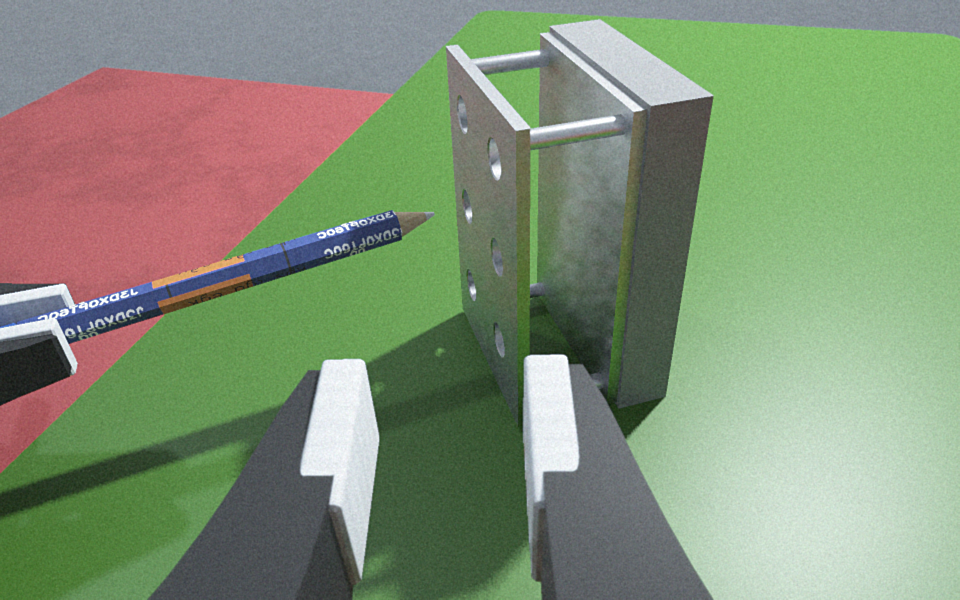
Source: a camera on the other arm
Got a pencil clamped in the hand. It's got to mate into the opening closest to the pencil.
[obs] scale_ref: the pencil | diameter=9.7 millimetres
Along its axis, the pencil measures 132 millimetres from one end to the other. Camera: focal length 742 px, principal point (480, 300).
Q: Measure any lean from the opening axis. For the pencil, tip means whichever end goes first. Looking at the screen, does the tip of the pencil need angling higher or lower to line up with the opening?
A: Lower
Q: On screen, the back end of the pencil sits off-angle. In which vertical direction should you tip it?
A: Up
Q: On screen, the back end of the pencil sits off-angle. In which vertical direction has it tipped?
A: Down
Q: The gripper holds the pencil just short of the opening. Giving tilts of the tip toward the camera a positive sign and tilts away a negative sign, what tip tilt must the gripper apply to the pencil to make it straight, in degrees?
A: +5.2°
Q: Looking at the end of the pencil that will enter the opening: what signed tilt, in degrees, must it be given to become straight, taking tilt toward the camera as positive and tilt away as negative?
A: 5.2°
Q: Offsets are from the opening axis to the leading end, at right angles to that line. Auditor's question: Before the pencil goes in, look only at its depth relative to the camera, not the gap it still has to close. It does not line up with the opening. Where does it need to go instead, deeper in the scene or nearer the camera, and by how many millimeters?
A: Nearer the camera, 2.6 mm
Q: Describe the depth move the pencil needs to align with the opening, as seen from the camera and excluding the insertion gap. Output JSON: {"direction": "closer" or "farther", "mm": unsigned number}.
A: {"direction": "closer", "mm": 2.6}
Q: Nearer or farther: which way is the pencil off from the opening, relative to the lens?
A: Farther
